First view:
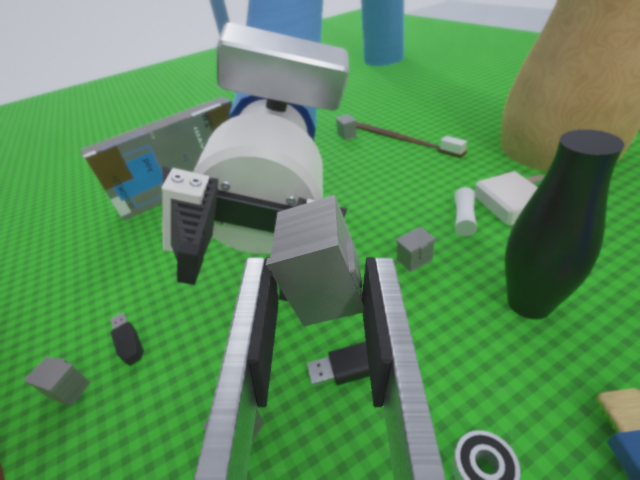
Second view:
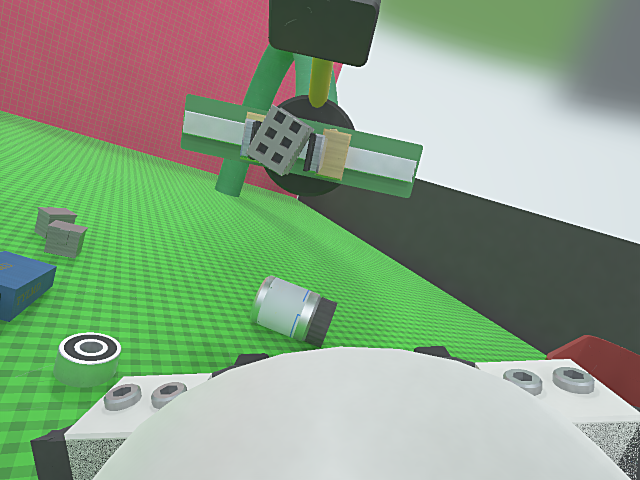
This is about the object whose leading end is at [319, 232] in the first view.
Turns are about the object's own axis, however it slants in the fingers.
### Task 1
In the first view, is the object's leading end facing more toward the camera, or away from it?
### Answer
away
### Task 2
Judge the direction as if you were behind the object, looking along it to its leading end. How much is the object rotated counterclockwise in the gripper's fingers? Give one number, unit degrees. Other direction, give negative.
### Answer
20
